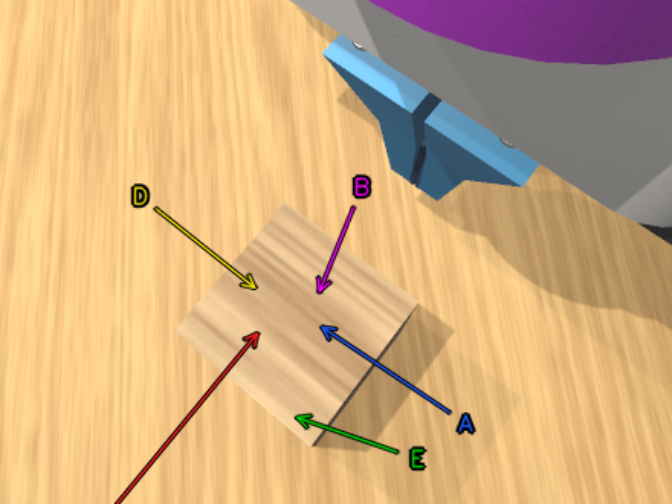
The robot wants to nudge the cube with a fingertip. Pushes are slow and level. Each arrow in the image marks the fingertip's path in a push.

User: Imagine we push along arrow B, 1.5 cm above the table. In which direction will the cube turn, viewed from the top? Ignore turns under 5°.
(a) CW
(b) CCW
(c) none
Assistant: c
